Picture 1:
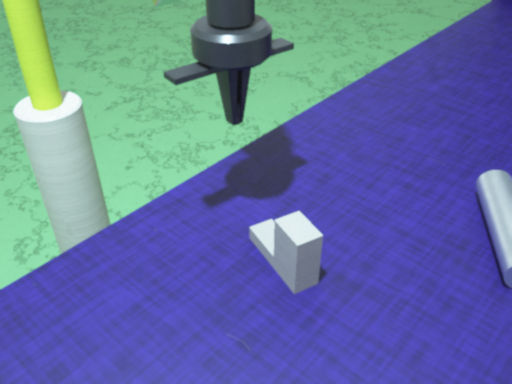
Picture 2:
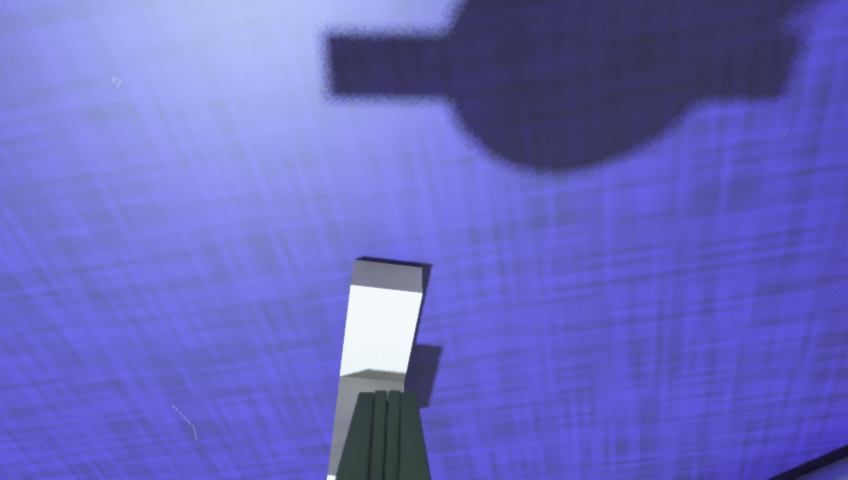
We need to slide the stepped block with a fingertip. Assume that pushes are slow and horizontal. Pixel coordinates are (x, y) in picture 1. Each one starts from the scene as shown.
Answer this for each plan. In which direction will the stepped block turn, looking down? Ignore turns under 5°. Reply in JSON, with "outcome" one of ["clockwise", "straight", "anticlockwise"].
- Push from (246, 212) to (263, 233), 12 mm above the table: {"outcome": "straight"}
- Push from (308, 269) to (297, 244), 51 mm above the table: {"outcome": "straight"}
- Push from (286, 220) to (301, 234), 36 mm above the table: {"outcome": "clockwise"}
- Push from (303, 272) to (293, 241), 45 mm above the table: {"outcome": "straight"}
